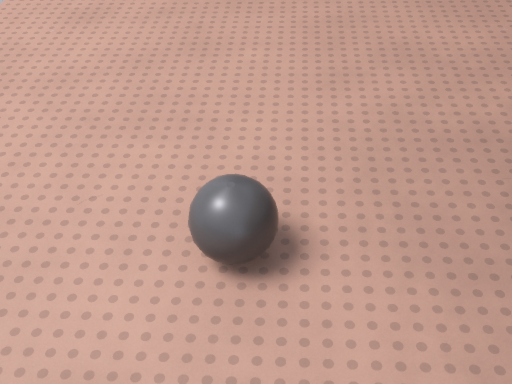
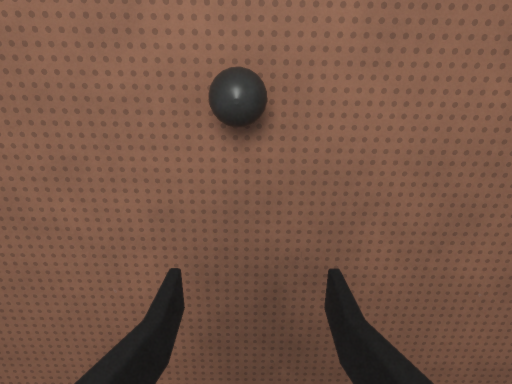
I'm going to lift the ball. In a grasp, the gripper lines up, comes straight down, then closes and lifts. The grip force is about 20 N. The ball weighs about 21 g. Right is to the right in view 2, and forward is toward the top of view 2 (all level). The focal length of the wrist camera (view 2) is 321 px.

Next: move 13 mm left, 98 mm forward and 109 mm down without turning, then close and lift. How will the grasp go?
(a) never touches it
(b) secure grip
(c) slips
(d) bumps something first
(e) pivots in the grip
c

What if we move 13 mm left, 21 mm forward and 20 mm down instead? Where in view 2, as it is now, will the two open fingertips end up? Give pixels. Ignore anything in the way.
[161, 227] and [295, 227]

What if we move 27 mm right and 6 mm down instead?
[243, 280] and [380, 280]

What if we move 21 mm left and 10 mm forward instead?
[132, 270] and [279, 270]
